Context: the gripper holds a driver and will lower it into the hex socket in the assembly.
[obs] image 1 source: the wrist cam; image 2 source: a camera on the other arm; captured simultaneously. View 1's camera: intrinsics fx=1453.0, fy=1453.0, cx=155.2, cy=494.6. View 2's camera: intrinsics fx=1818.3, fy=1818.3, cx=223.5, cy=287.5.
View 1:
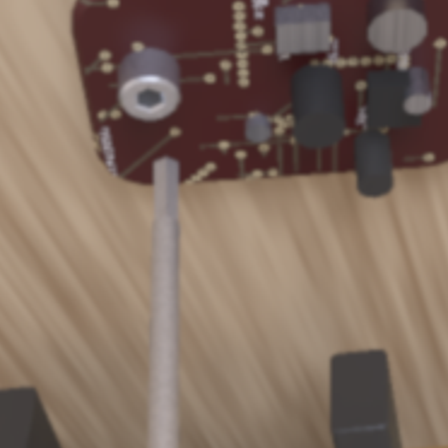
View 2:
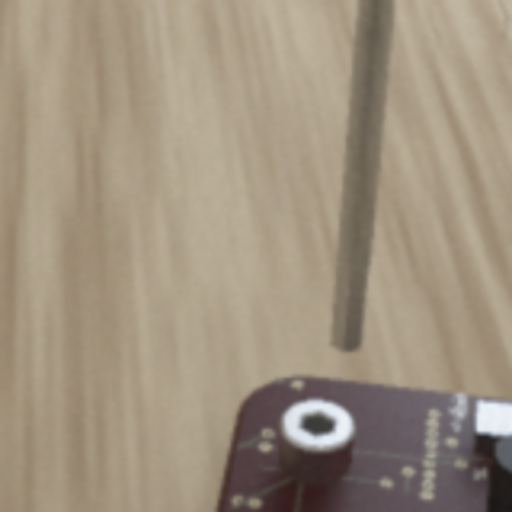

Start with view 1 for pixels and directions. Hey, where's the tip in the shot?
[166, 166]
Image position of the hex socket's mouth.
[149, 100]
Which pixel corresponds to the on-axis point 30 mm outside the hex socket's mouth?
[148, 289]
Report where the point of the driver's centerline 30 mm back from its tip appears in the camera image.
[164, 356]
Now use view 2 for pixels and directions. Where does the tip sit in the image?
[346, 344]
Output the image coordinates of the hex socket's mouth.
[317, 423]
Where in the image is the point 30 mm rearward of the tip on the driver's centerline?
[369, 78]
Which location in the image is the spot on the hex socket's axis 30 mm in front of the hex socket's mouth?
[337, 186]
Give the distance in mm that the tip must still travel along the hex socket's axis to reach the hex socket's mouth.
11 mm
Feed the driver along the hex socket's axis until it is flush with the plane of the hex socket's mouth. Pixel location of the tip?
[338, 426]
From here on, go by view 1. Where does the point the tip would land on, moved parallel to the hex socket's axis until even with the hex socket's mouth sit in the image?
[166, 99]
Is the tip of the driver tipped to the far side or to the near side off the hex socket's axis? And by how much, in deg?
Far side, 4 deg
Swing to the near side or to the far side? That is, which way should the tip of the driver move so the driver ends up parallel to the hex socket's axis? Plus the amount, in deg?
Near side, 4 deg
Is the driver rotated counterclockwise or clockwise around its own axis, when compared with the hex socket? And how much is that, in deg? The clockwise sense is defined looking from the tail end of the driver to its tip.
Unclear from this view: somewhere between 15 deg clockwise and 15 deg counterclockwise. A closer look or another angle would help.
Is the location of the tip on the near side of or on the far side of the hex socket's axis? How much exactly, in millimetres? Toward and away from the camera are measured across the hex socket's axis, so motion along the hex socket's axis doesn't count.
0 mm
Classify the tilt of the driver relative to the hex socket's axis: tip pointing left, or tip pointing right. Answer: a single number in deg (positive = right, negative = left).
1
